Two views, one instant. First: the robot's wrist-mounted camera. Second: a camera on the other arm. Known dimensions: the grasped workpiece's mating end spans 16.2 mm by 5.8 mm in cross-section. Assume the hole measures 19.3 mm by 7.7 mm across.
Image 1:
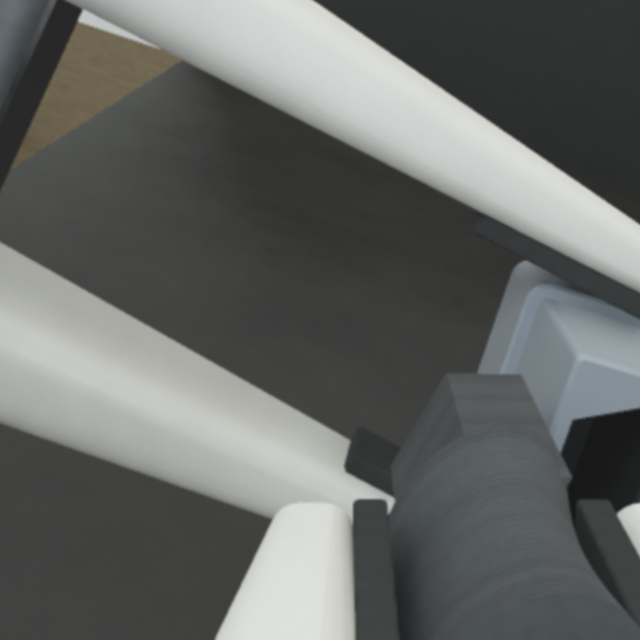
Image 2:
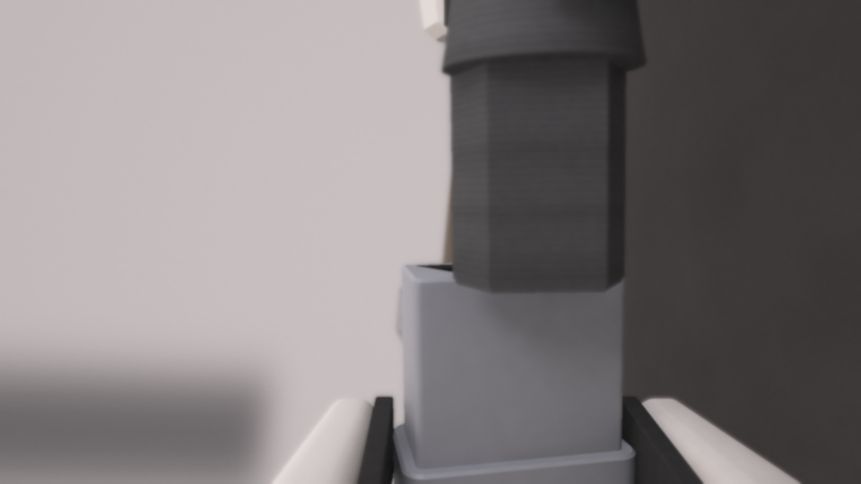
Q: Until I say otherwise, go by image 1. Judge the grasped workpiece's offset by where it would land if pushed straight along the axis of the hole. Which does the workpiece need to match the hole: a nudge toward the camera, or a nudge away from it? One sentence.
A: It needs a nudge away from the camera.
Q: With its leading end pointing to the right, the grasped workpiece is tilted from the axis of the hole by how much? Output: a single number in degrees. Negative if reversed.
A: -1
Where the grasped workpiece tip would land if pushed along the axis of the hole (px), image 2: (542,290)
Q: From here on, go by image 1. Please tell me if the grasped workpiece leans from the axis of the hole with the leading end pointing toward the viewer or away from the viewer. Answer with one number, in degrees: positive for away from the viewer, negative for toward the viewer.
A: -1
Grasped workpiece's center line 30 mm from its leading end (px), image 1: (490,613)
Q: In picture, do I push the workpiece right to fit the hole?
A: Yes
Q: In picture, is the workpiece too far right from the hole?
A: No
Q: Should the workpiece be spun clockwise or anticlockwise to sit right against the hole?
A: anticlockwise
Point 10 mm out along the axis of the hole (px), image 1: (621,542)
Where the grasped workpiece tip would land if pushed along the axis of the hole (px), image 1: (445,431)
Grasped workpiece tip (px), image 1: (446,432)
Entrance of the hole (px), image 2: (508,267)
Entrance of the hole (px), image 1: (595,490)
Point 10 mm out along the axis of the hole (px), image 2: (507,179)
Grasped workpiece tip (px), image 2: (542,287)
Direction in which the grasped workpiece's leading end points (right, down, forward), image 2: [0.02, 1.00, 0.08]
